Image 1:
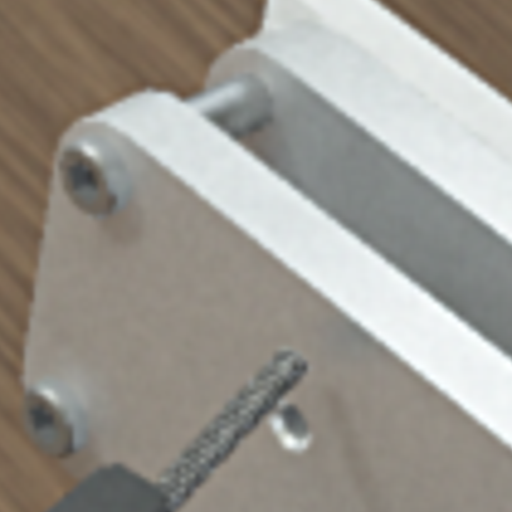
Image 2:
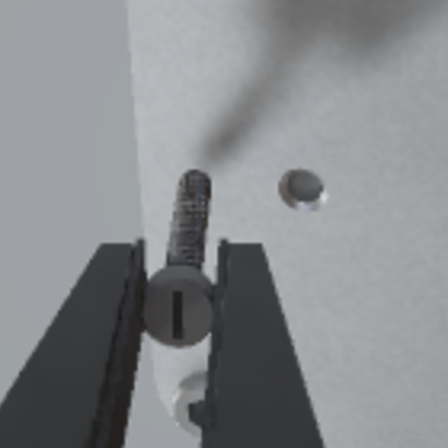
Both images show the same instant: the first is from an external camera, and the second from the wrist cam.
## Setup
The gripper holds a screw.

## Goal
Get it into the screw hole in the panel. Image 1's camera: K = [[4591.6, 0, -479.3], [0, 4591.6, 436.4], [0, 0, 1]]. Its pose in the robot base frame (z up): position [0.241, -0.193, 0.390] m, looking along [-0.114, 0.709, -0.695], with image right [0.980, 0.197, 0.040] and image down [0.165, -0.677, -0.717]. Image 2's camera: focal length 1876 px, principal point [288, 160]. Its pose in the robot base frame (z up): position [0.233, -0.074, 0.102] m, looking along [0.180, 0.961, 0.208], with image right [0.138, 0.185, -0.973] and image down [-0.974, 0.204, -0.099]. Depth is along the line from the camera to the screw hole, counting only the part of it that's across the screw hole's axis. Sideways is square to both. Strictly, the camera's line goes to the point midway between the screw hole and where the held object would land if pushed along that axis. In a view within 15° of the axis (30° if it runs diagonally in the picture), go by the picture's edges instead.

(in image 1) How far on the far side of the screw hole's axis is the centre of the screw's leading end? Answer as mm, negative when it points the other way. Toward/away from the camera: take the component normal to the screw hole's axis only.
-8.0
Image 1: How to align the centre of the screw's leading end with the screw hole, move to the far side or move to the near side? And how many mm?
far side, 8.0 mm
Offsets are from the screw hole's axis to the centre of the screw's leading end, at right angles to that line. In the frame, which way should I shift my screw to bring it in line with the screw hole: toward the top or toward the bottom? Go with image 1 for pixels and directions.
bottom
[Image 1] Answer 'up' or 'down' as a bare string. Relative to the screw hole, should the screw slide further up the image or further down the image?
down
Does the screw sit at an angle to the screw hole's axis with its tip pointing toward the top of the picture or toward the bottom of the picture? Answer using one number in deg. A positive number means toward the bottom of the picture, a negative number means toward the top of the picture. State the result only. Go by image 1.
-16
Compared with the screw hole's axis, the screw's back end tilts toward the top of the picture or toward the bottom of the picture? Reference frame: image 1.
down
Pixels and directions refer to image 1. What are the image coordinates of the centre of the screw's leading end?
[294, 359]
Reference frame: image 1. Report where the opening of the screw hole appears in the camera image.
[289, 425]
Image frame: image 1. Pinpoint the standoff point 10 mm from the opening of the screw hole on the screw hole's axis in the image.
[198, 473]
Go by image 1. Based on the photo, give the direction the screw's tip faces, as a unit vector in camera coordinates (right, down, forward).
[0.67, -0.65, 0.37]
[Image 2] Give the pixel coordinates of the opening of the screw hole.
[303, 190]
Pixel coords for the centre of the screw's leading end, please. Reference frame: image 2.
[194, 184]
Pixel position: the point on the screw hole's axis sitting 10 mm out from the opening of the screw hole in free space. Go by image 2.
[276, 253]
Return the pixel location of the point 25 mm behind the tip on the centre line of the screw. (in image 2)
[179, 304]
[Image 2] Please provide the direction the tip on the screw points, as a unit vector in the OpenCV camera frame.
[0.00, -0.34, 0.94]
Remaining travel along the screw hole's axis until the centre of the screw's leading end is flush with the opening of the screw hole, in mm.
2.2 mm
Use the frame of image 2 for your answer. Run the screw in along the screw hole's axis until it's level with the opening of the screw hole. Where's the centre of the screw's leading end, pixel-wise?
[201, 171]
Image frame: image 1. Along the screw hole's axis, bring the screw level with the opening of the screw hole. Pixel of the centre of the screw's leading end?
[314, 348]
